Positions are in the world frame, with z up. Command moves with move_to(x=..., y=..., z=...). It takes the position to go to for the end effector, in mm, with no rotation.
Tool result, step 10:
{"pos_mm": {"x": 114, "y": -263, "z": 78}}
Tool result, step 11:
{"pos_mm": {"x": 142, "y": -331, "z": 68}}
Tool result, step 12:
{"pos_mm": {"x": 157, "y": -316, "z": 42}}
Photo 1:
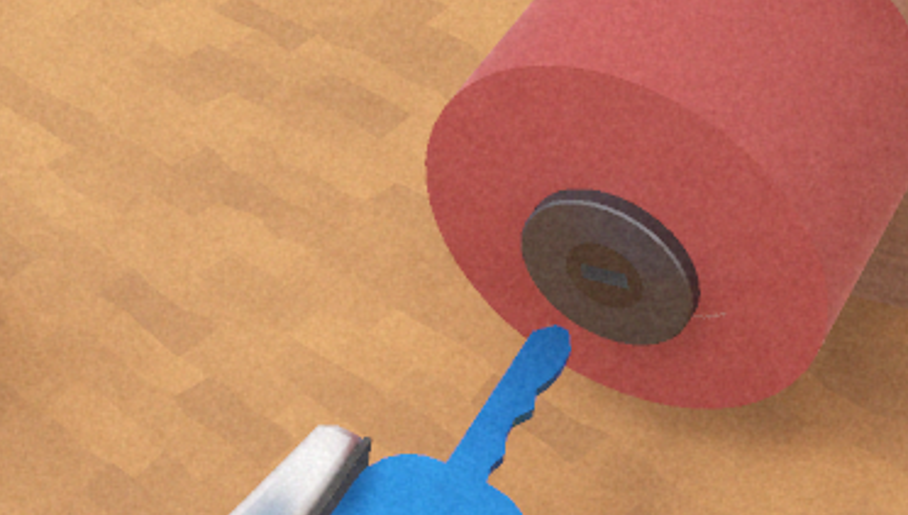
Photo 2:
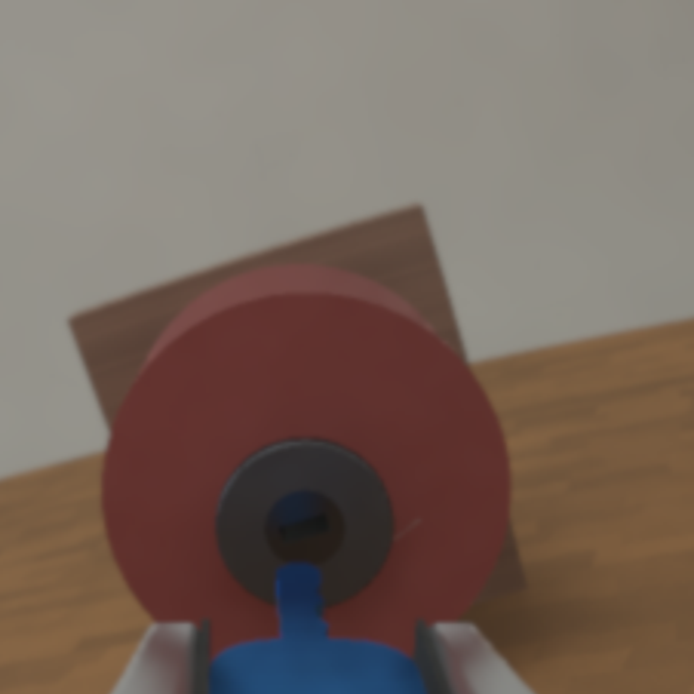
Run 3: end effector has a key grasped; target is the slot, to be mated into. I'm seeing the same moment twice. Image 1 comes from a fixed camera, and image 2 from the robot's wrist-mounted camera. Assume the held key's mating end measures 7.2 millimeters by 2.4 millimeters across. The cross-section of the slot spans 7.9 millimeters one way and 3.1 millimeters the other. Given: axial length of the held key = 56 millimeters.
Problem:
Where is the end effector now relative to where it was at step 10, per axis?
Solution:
{"x": 43, "y": -53, "z": -36}
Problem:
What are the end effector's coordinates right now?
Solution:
{"x": 157, "y": -316, "z": 42}
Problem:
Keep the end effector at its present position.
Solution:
move_to(x=157, y=-316, z=42)
